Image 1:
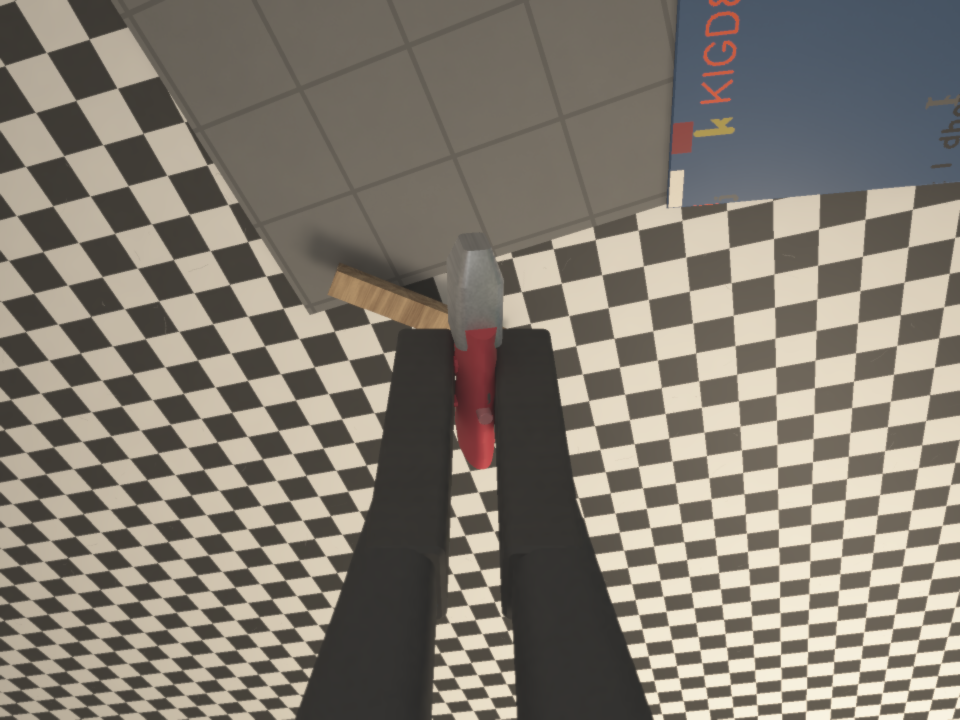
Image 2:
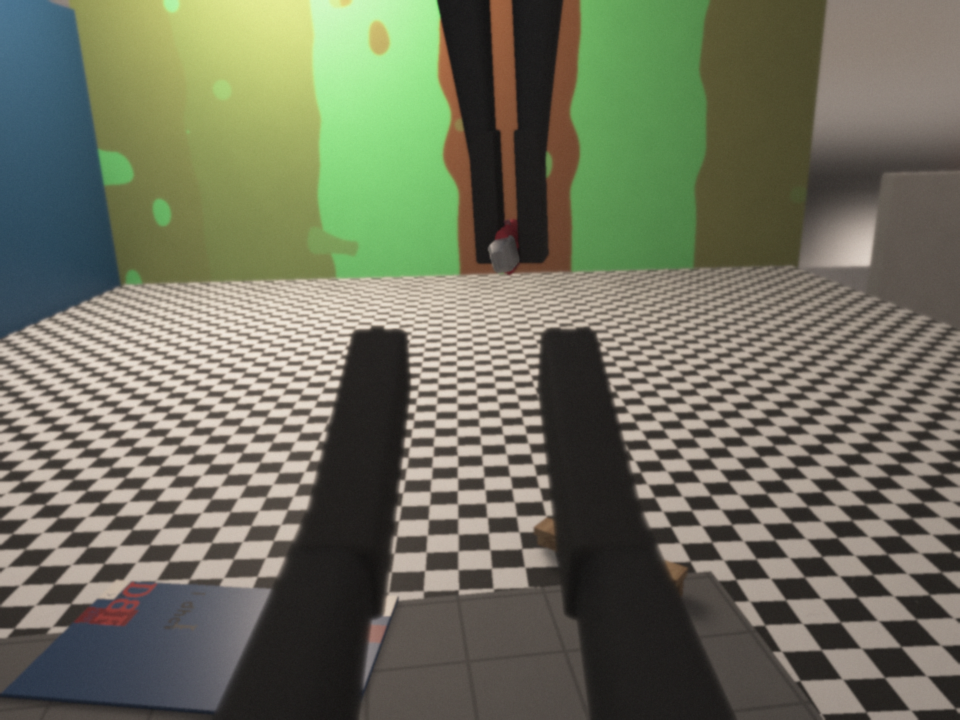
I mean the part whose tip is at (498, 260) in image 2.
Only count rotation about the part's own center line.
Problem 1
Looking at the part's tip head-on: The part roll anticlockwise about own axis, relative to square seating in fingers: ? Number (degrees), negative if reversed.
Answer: 11
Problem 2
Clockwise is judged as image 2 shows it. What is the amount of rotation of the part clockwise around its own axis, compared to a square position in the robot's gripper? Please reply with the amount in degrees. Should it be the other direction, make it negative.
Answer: -11
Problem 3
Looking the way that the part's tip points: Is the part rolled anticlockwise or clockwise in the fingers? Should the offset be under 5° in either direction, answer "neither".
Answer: clockwise
